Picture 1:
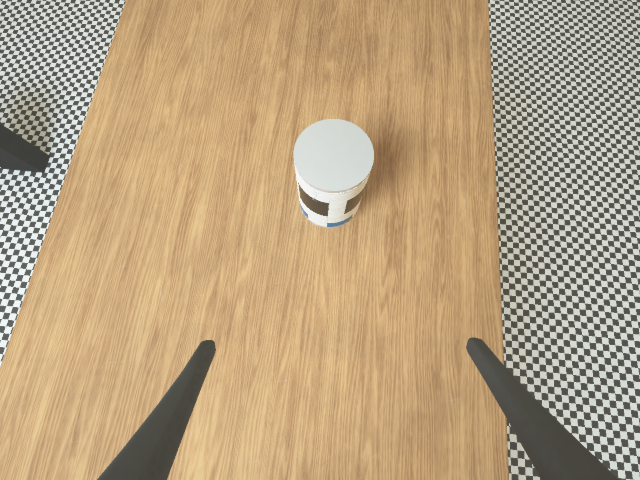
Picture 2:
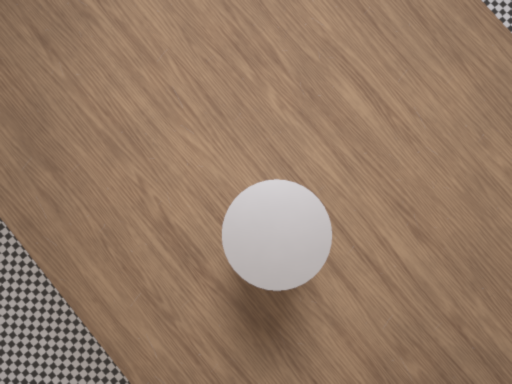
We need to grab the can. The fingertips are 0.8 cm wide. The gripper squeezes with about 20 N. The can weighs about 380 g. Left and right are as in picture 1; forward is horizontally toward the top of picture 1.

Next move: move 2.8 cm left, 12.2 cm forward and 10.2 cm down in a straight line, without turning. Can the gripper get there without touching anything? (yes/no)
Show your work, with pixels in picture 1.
Path of the gripper's tip: (341, 344) to (294, 179)
Height above the table: 23.8 cm to 13.6 cm
Nothing is in the way.
Answer: yes
